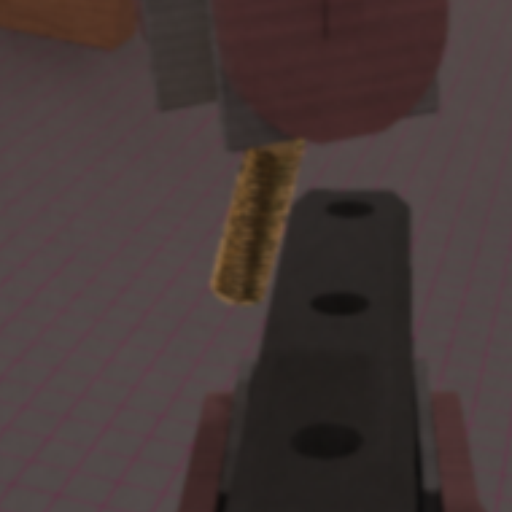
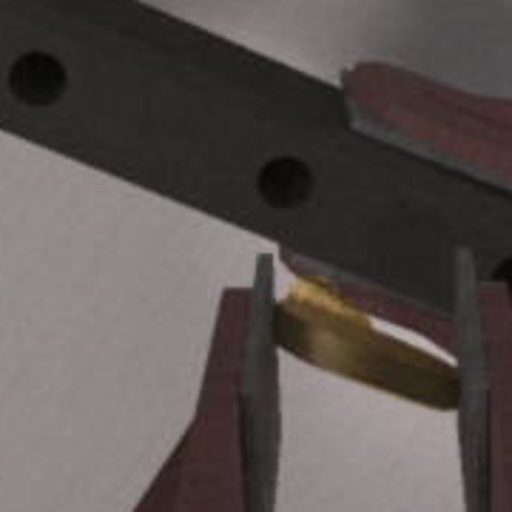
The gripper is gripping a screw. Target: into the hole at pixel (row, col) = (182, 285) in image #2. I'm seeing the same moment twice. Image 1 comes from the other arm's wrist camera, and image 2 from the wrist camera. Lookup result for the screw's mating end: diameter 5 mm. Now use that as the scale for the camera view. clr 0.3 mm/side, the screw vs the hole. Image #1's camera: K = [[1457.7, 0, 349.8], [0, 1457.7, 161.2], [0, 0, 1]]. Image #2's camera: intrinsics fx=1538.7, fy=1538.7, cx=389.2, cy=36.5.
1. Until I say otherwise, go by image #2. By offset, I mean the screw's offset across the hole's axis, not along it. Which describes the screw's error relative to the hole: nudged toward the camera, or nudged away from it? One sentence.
It's nudged away from the camera.
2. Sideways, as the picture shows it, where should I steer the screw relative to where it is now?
Further left
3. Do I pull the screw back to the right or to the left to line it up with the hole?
left
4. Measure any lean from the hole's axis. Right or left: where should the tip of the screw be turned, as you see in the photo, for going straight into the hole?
right
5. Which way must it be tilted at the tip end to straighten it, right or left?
right
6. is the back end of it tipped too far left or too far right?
right
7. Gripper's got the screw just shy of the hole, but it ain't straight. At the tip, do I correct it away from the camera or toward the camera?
Toward
